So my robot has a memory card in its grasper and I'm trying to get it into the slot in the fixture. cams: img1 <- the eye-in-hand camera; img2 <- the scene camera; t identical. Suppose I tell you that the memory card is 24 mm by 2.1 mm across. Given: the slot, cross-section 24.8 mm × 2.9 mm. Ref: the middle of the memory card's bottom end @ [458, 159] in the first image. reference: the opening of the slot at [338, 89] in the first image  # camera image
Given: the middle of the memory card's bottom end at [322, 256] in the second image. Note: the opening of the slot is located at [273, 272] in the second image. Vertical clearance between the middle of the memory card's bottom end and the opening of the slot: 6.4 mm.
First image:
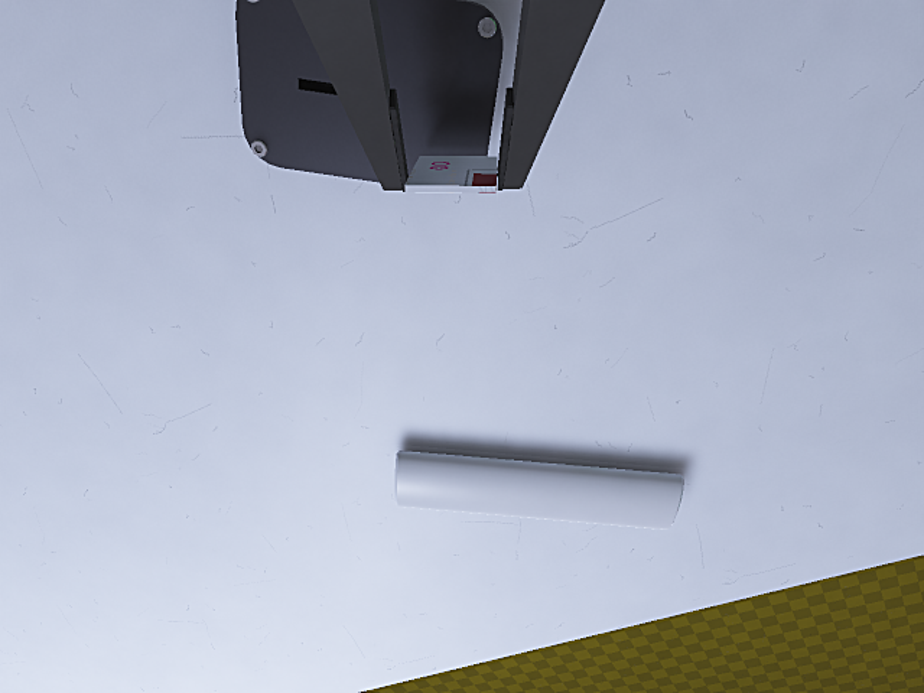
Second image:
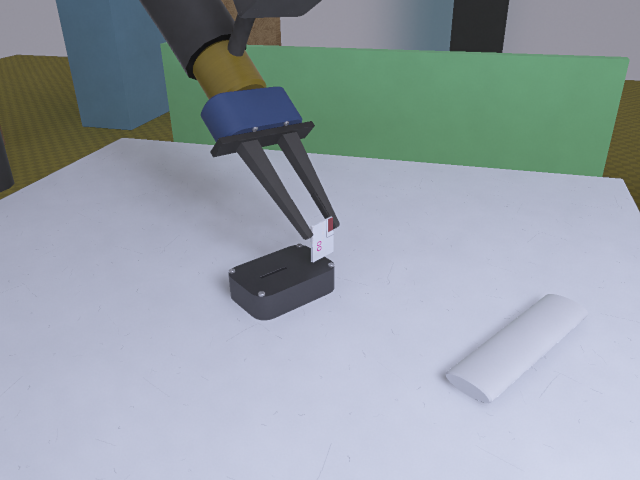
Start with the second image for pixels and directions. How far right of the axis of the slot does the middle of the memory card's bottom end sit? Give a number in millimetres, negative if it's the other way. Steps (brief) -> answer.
Leading end at [322, 256], slot at [273, 272]
Gap along the axis ≈ 6.4 mm
Pushed straight in, it lands at [322, 263]
Its miss has a component of 49.1 px right
Scale that way ≈ 1.23 px/mm
Offset = 49.1 / 1.23 = 39.9 mm
Answer: 39.9

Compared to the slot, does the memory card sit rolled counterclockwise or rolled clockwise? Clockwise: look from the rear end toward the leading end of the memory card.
Counterclockwise

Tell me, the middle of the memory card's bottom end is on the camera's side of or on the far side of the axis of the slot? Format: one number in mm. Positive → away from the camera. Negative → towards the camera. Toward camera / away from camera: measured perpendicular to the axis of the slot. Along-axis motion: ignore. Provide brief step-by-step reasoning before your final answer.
The second image: leading end at [322, 256], slot at [273, 272]
The first image: leading end at [458, 159], slot at [338, 89]
Let g be the gap along the axis, d the offset away from the second image's camera, and s the offset to the right in the second image
s ≈ 39.8 mm
In the second image it looks 10.3 mm out along the axis: 0.86 g + 0.51 d - 0.03 s = 10.3
In the first image it looks -21.7 mm out along the axis: 0.28 g - 0.9 d - 0.33 s = -21.7
Solving: g = 6.5 mm, d = 11.5 mm
Answer: 11.5
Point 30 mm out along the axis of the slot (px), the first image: [311, 106]
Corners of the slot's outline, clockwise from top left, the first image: [298, 78], [379, 90], [379, 101], [298, 88]
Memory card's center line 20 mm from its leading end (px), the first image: [453, 176]
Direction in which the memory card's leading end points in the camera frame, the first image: [0.06, -0.51, 0.85]
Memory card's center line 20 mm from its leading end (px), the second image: [322, 234]
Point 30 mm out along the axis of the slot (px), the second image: [271, 239]
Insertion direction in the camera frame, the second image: [0.01, 0.89, 0.46]
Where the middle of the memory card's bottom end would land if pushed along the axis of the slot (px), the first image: [460, 154]
